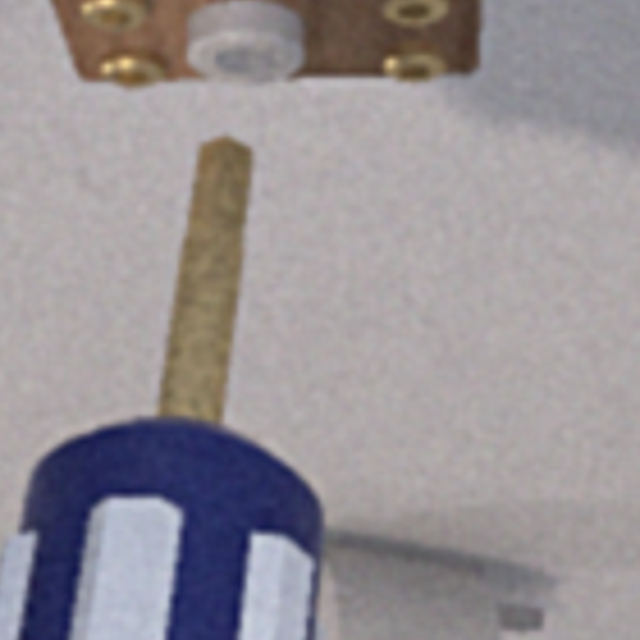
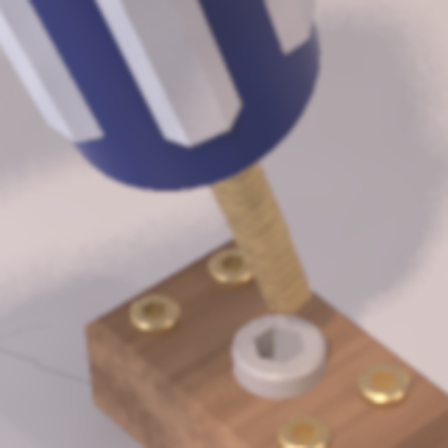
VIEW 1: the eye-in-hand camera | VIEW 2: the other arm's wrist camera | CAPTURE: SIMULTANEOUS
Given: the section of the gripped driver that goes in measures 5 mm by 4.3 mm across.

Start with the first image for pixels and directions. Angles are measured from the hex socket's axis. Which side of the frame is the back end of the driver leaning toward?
Left

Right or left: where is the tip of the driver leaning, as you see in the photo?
right

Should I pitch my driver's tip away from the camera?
No.

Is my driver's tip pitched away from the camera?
Yes.

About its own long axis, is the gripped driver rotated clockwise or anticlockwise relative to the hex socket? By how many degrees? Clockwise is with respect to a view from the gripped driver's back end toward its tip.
clockwise, 3 degrees

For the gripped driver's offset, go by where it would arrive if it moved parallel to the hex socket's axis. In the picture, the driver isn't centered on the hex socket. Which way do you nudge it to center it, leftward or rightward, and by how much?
Rightward, 1.5 mm

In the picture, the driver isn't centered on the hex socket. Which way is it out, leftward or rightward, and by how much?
Leftward, 1.5 mm
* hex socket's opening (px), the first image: [245, 61]
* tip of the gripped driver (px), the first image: [226, 154]
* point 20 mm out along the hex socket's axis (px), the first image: [244, 298]
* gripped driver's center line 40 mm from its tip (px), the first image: [168, 568]
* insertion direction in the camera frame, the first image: [0.00, -0.99, 0.15]
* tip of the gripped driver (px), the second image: [289, 293]
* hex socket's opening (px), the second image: [279, 344]
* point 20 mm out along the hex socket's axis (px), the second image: [278, 187]
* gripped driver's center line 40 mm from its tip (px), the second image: [172, 37]
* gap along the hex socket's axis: 7.9 mm
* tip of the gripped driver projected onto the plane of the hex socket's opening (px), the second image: [288, 352]
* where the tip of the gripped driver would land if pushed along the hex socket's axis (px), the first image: [227, 62]

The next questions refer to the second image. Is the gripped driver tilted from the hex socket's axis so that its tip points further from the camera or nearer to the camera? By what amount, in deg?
further, 18 degrees

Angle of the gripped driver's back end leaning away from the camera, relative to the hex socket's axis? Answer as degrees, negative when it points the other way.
-18

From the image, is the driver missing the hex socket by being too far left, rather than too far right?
No

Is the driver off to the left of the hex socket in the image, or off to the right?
It's off to the right.
